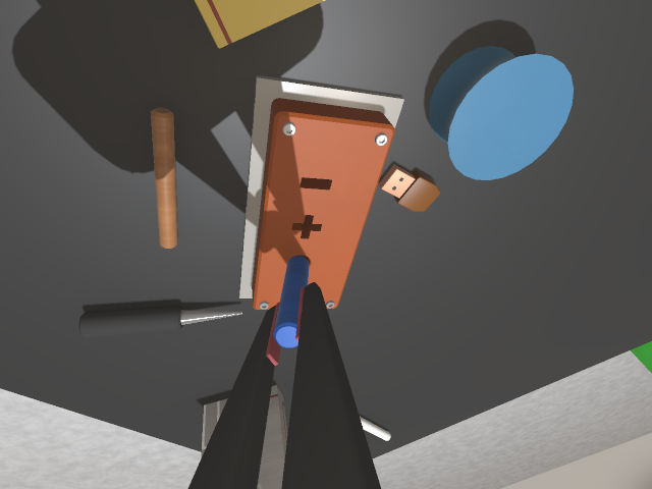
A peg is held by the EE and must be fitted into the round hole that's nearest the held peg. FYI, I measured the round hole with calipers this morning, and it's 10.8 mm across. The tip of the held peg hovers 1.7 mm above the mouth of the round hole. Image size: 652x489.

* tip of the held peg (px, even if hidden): (298, 264)
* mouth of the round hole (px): (299, 263)
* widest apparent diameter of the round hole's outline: 22 px
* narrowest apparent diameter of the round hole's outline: 16 px
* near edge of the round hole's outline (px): (297, 255)
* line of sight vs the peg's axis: 26°
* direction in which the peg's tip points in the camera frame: [0.00, -0.38, 0.92]
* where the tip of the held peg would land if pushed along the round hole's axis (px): (297, 262)
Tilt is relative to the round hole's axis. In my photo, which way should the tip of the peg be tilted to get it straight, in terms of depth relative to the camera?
Toward the camera
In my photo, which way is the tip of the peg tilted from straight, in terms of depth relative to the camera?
Away from the camera
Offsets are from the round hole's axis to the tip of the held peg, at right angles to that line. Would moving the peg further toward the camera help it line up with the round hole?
No
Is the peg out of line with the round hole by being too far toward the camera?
Yes
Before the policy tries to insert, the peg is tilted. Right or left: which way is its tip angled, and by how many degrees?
Right, 8 degrees
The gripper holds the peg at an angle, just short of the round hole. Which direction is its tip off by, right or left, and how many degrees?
Right, 8 degrees
